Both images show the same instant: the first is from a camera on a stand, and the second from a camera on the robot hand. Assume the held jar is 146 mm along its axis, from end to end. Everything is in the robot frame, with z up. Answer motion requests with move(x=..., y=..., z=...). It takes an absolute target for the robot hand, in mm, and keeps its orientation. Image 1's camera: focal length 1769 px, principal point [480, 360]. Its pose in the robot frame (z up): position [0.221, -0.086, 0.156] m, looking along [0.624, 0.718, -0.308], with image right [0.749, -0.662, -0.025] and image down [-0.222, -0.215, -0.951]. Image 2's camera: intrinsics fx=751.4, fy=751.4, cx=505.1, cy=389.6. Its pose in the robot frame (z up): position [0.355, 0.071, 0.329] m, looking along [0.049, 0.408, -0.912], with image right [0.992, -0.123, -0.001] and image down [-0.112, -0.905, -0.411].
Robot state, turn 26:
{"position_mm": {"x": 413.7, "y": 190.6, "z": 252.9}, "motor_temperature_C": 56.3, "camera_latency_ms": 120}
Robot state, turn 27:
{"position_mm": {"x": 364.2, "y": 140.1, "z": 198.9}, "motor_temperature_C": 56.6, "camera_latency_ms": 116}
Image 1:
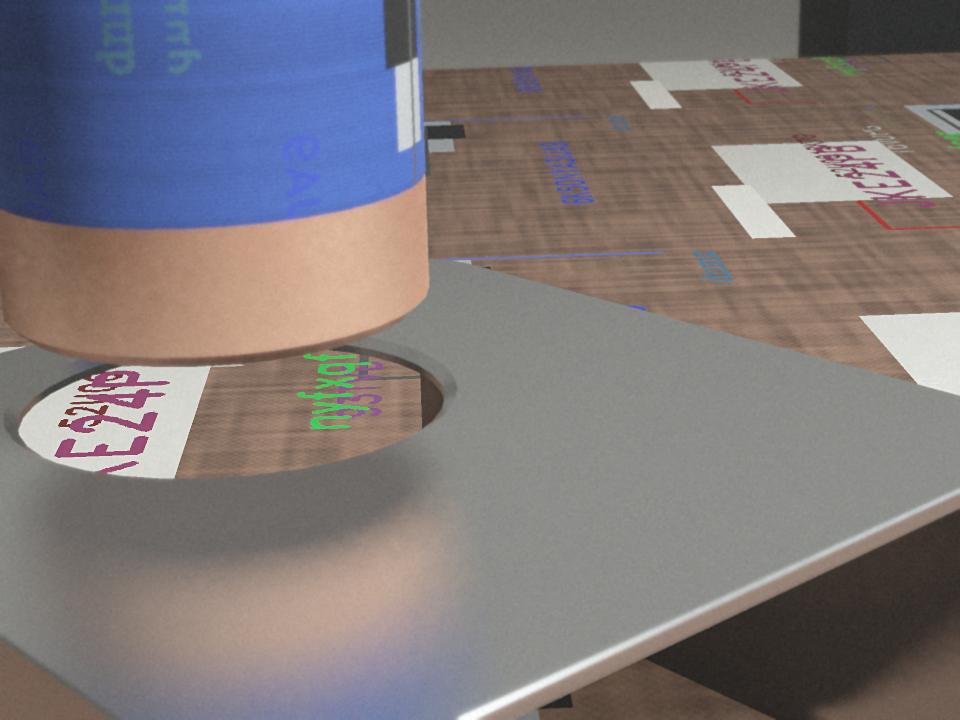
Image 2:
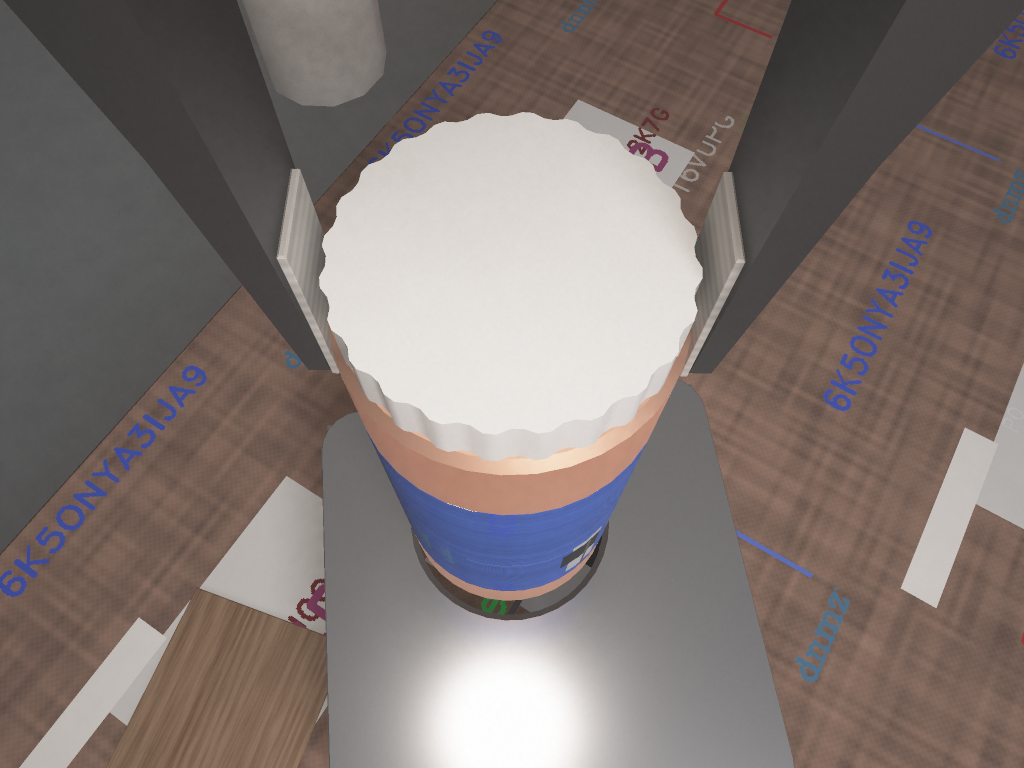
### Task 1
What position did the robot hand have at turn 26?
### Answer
{"x": 413.7, "y": 190.6, "z": 252.9}
